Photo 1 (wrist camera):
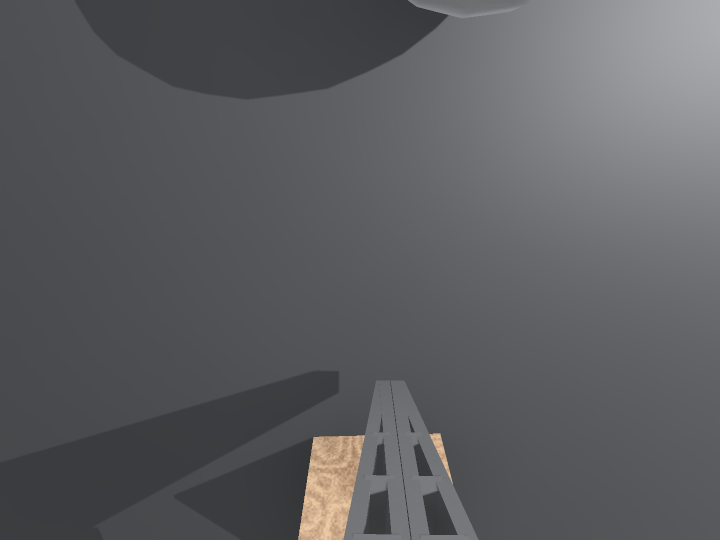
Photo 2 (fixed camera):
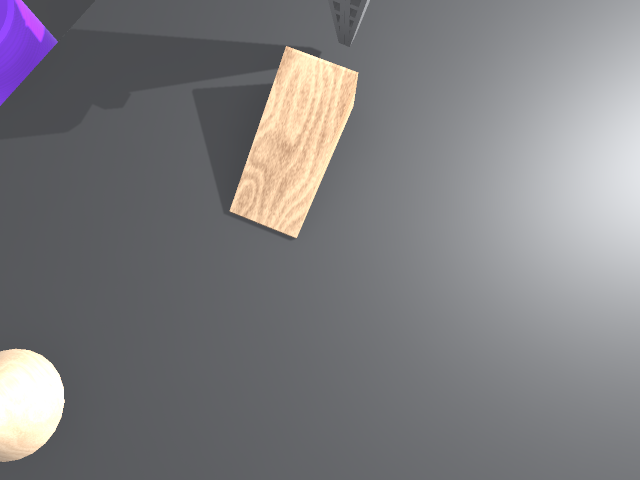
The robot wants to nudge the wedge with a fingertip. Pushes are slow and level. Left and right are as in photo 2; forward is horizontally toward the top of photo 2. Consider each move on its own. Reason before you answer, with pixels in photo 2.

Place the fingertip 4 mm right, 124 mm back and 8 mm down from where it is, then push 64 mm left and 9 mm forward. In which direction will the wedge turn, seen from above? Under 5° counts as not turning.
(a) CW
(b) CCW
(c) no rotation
Center of mass: (301, 129)
Path: (354, 205) to (262, 193)
Looking along the push, its line passes 48 mm left of the center of mass.
Pushing on the left turns it clockwise.
Answer: a

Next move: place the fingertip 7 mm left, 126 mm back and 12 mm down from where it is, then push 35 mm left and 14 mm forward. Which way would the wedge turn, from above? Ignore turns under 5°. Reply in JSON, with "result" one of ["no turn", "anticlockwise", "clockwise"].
Center of mass: (301, 129)
Path: (338, 209) to (288, 190)
Looking along the push, its line passes 42 mm left of the center of mass.
Pushing on the left turns it clockwise.
Answer: {"result": "clockwise"}

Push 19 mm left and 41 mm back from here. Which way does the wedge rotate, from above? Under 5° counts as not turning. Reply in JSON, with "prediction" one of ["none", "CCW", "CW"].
Center of mass: (301, 129)
Path: (346, 39) to (320, 90)
The line of the push goes through the center of mass.
That leaves almost no lever to turn it.
Answer: {"prediction": "none"}

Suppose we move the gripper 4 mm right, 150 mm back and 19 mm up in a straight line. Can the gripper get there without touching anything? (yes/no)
Path of the gripper's tip: (346, 39) to (357, 233)
Height above the table: 18 mm to 37 mm
After 34 mm, a finger hits the wedge at (355, 72).
Answer: no

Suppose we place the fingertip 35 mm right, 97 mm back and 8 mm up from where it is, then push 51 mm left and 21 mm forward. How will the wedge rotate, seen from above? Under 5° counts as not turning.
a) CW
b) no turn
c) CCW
Center of mass: (301, 129)
Path: (400, 160) to (325, 131)
The line of the push goes through the center of mass.
That leaves almost no lever to turn it.
Answer: b

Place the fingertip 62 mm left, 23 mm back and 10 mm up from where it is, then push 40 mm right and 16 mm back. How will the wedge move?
Center of mass: (301, 129)
Path: (260, 59) to (317, 80)
Looking along the push, its line passes 33 mm left of the center of mass.
Pushing on the left turns it clockwise.
Answer: It slides, and turns clockwise by about 25° (seen from above).

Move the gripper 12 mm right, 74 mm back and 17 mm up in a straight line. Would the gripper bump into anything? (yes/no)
Path of the gripper's tip: (346, 39) to (367, 123)
Height above the table: 18 mm to 35 mm
After 39 mm, a finger hits the wedge at (358, 73).
Answer: yes

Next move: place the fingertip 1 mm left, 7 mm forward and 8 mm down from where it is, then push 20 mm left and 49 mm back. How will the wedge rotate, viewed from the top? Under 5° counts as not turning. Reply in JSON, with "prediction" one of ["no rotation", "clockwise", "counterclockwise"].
Center of mass: (301, 129)
Path: (344, 38) to (317, 97)
Looking along the push, its line passes 1 mm left of the center of mass.
That leaves almost no lever to turn it.
Answer: {"prediction": "no rotation"}
